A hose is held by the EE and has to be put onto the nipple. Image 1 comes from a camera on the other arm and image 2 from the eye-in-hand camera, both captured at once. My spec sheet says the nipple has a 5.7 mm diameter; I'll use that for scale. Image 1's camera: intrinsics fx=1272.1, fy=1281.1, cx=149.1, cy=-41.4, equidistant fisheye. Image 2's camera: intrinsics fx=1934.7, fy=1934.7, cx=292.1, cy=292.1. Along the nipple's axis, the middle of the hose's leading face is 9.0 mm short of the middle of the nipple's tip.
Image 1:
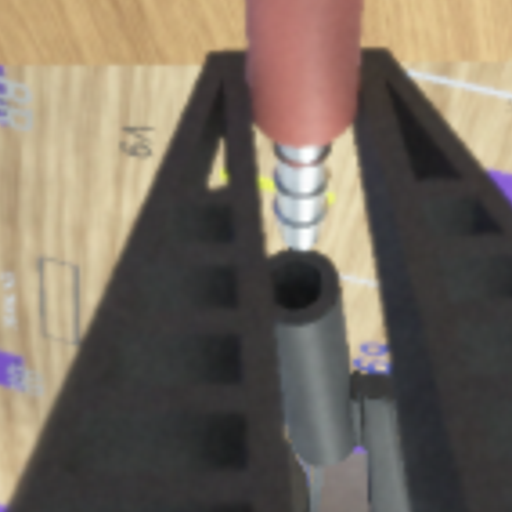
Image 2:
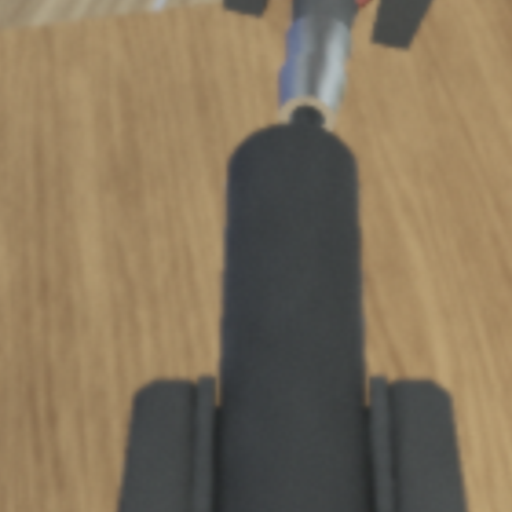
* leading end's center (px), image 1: [295, 284]
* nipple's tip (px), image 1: [300, 230]
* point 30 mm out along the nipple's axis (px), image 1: [296, 351]
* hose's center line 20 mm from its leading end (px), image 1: [310, 359]
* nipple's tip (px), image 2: [306, 119]
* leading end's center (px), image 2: [292, 172]
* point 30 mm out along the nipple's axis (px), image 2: [265, 383]
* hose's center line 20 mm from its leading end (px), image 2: [292, 358]
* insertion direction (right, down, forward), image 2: [0.10, -0.66, 0.75]
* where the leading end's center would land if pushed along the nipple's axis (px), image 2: [304, 102]
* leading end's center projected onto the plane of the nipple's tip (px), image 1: [296, 244]
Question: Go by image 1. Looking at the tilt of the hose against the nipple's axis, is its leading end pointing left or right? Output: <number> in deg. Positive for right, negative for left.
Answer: -5.7
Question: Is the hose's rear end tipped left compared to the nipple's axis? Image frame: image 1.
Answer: no
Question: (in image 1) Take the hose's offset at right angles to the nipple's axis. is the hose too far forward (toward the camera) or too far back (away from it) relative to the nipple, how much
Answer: too far forward, 1.7 mm
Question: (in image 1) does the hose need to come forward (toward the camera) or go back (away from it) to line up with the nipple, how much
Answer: back, 1.7 mm
